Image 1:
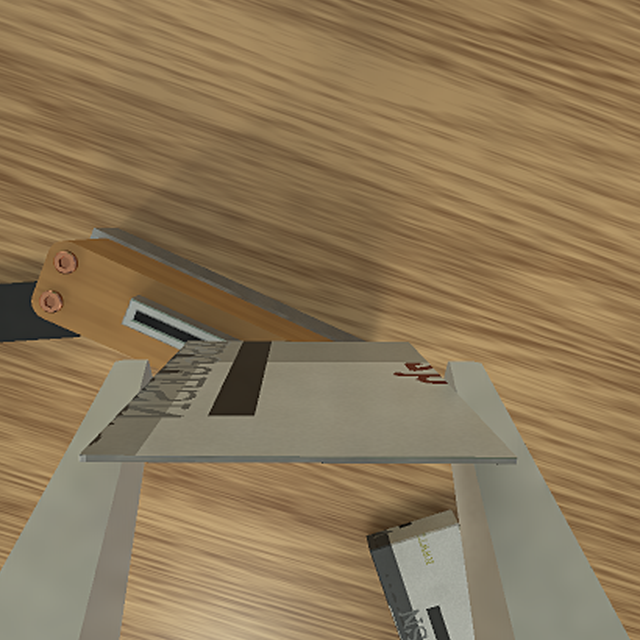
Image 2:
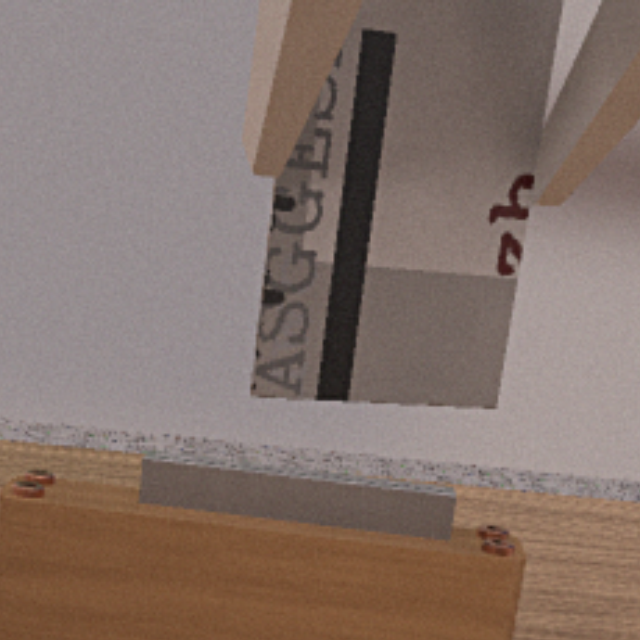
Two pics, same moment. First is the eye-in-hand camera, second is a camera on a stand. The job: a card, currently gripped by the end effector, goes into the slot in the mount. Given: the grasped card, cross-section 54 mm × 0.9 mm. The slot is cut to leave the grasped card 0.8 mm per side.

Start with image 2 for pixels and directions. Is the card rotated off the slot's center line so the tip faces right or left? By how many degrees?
0 degrees
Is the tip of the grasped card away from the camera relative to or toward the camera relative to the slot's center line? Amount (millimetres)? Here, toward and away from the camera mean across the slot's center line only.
Away, 13.3 mm
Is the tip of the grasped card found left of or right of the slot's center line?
Right
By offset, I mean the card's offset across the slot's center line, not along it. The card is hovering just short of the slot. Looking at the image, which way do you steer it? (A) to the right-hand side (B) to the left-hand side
B
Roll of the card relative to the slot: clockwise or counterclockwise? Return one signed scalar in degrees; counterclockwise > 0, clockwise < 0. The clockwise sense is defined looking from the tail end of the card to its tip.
24
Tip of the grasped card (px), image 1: x=298, y=343
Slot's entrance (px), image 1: x=232, y=358
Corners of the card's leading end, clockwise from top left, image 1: x=193, y=340, x=403, y=341, x=402, y=345, x=193, y=344
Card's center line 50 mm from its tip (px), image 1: x=298, y=391
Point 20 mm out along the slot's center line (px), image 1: x=224, y=374
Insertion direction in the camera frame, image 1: [0.00, -0.23, 0.97]
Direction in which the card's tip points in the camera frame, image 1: [0.00, -0.23, 0.97]
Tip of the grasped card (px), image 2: x=376, y=402
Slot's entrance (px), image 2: x=299, y=471
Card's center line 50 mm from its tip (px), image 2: x=413, y=138
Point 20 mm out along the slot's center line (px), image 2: x=312, y=368
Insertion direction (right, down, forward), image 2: [-0.11, 0.94, 0.32]
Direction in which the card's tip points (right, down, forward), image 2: [-0.11, 0.94, 0.32]
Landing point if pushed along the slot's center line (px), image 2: x=367, y=467
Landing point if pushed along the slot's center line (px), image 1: x=298, y=334
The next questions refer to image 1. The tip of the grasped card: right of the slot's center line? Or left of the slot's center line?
Right
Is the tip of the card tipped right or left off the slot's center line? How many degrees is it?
0 degrees
